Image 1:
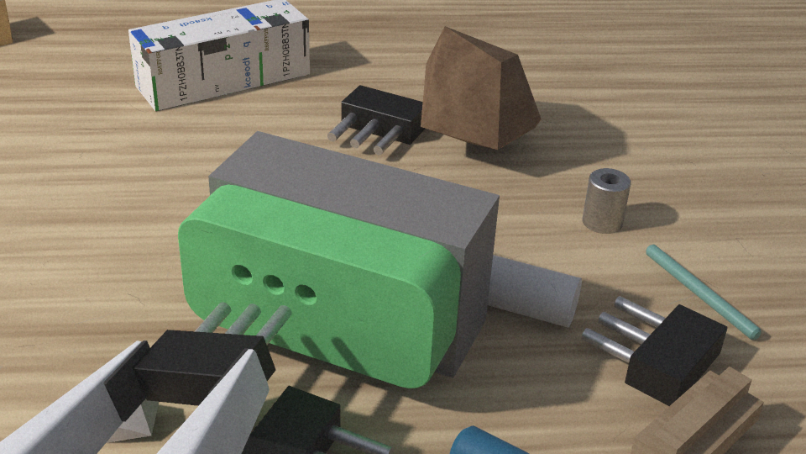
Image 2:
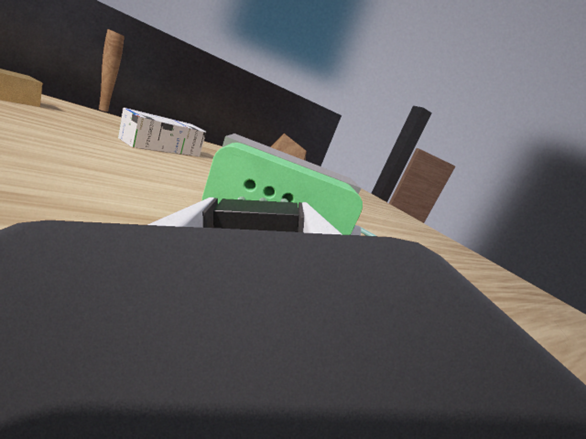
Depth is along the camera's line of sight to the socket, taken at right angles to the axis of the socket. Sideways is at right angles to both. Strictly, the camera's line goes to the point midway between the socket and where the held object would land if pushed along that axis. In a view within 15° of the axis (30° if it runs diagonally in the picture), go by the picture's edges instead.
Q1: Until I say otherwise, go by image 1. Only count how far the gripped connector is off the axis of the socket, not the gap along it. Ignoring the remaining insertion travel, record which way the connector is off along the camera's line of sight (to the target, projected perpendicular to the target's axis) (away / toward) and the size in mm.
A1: Away, 4 mm

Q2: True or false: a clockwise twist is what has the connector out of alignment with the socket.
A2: False

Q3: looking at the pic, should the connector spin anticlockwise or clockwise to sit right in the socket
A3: clockwise

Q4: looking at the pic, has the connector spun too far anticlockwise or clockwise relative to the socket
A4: anticlockwise
